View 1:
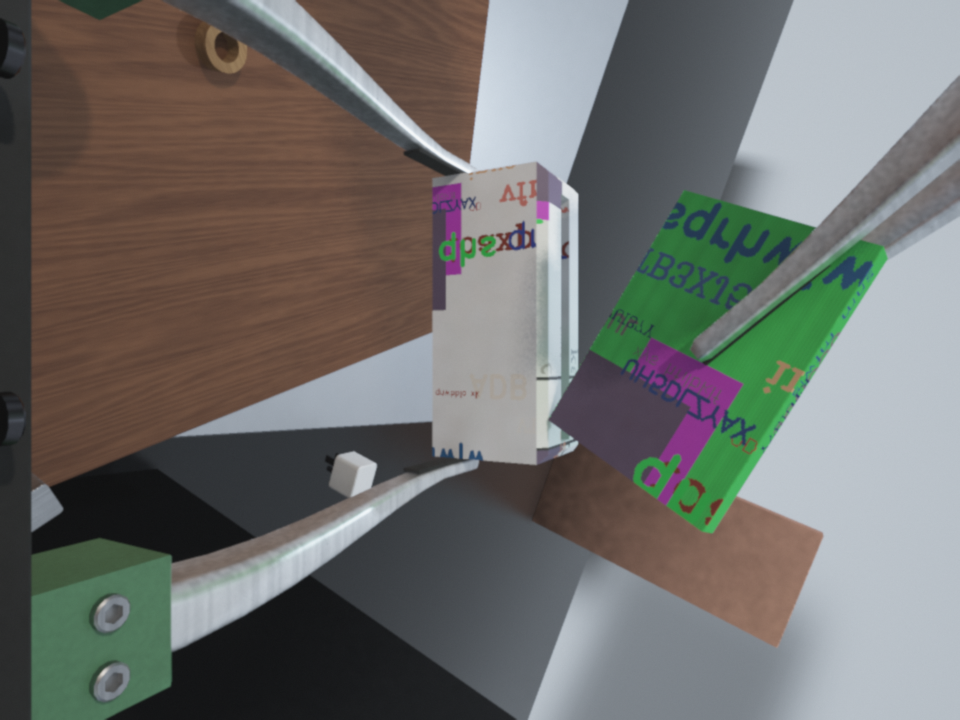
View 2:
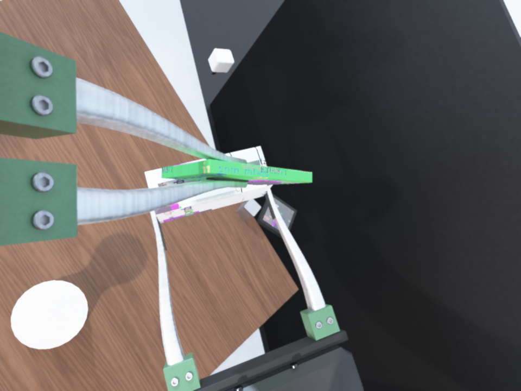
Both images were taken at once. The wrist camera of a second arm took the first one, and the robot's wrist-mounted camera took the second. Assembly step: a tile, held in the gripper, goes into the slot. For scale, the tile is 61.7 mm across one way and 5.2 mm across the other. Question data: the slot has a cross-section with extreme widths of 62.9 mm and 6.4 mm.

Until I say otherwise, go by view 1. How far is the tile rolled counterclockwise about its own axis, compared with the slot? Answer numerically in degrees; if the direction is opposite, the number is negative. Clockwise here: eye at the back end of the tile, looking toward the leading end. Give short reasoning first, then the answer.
Across its leading end, its midline runs from [553, 421] to [688, 195]
Matched to the slot, that would run from [569, 424] to [674, 183]
So it's rolled about 13° clockwise
Final answer: -13
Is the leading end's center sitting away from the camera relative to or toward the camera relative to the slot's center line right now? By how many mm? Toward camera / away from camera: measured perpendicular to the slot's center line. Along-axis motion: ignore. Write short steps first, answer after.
View 1: leading end at [619, 311], slot at [565, 318]
View 2: leading end at [214, 177], slot at [211, 175]
Let g be the gap along the axis, d the offset away from view 1's camera, and s the offset downward in view 1
s ≈ -1.4 mm
In view 1 it looks 12.7 mm out along the axis: 0.94 g + 0.34 d = 12.7
In view 2 it looks -0.5 mm out along the axis: 0.31 g + 0.83 d + 0.47 s = -0.5
Solving: g = 15.5 mm, d = -5.6 mm
Final answer: Toward, 5.6 mm
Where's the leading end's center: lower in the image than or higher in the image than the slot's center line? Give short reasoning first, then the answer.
Leading end at [619, 311], slot at [565, 318]
Gap along the axis ≈ 15.5 mm
Pushed straight in, it lands at [557, 313]
Its miss has a component of 5.5 px up in the image
Scale that way ≈ 3.96 px/mm
Offset = 5.5 / 3.96 = 1.4 mm
Final answer: Higher
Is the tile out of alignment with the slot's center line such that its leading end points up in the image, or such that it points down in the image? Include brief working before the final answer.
Leading end at [619, 311]
30 mm back along its center line: [729, 364]
If it were straight, that would be at [757, 305]
The difference has a component of 56.8 px down in the image
At about 4.78 px/mm, that's 56.8 / 4.78 = 11.9 mm
Its back end leans asin(11.9 / 30) = 23° that way, so its leading end points up in the image
Final answer: Up
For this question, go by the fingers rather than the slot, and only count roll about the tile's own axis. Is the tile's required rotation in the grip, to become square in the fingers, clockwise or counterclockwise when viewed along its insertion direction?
Counterclockwise
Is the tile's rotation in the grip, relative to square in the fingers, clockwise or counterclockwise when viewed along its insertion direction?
Clockwise
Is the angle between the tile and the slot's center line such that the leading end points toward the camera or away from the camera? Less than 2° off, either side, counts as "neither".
Away
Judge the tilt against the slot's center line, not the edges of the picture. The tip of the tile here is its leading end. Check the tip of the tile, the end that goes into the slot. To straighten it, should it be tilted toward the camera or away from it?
Toward the camera
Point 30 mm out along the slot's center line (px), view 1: [686, 314]
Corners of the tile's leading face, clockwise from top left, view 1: [683, 189], [692, 200], [559, 424], [547, 419]
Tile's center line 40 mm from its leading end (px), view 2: [262, 172]
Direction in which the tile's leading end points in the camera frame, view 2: [-0.66, 0.01, 0.75]
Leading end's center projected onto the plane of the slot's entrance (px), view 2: [212, 185]
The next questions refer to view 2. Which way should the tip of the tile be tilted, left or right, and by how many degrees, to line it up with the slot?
Right, 32 degrees
